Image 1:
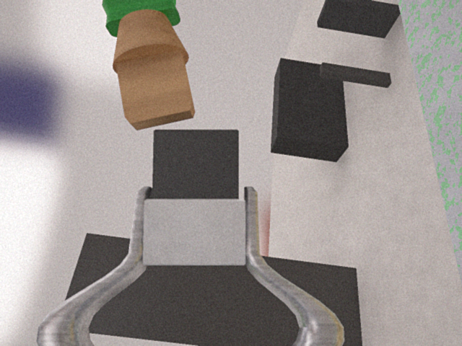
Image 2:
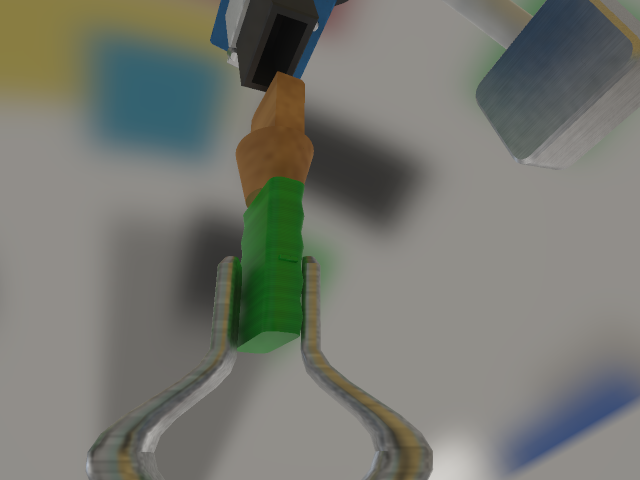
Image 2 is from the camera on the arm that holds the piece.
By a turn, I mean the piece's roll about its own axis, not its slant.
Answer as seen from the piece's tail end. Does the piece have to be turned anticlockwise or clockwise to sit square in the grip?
Anticlockwise
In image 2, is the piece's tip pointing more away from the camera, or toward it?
Away
